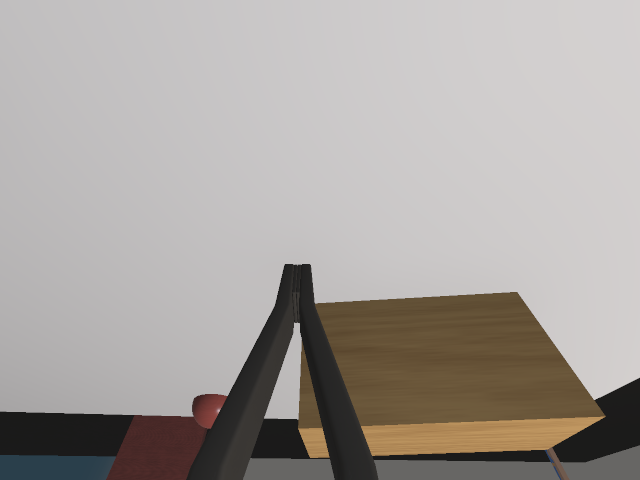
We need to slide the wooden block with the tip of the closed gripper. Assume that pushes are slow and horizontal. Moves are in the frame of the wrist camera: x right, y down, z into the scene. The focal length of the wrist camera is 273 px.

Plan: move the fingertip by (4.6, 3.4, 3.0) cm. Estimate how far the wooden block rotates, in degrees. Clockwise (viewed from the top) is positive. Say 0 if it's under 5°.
-12

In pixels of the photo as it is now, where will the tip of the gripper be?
(375, 327)

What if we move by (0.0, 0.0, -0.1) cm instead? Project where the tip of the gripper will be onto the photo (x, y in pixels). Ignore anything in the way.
(298, 280)

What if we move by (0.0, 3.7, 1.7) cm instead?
(300, 340)

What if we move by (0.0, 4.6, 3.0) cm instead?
(302, 347)

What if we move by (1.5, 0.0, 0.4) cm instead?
(326, 278)
